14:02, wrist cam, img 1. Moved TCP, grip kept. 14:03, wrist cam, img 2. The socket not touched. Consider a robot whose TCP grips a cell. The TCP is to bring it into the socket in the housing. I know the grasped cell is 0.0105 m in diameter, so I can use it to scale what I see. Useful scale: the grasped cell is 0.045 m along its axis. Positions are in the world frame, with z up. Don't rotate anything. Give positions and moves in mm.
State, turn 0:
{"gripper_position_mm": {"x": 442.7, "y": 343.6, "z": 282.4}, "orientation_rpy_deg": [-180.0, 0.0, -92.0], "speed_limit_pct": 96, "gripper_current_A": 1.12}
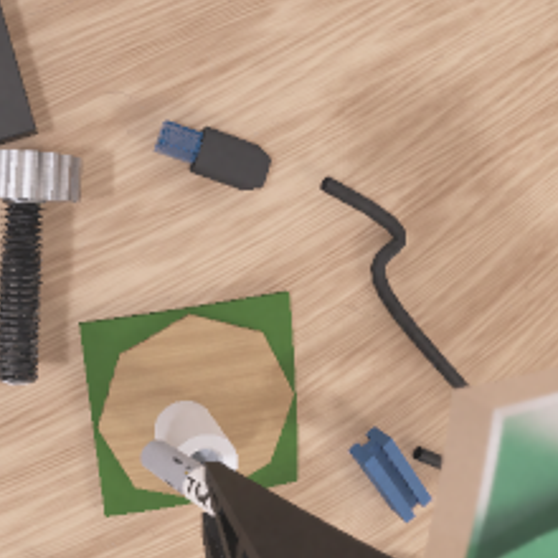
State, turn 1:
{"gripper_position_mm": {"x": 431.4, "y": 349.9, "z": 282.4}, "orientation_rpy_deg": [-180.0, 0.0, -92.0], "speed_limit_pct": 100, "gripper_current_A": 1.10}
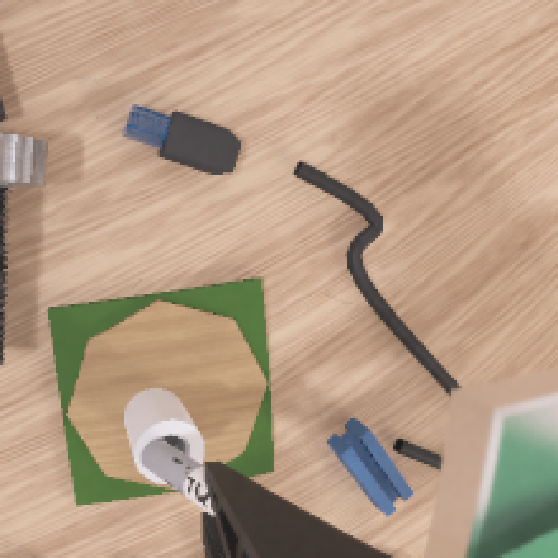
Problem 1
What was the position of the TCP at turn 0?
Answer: {"x": 442.7, "y": 343.6, "z": 282.4}
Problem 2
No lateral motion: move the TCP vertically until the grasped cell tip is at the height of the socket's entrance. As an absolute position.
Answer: {"x": 431.4, "y": 349.9, "z": 280.6}
